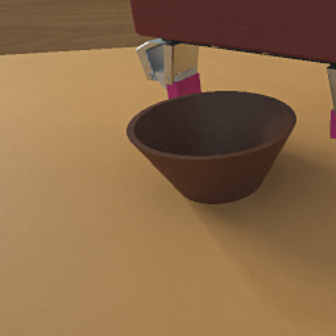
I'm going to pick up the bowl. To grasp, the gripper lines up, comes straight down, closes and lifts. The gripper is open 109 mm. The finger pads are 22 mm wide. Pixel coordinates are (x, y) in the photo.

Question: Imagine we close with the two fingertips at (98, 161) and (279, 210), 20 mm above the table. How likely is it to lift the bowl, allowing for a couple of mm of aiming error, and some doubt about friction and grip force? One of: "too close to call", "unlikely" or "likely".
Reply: too close to call
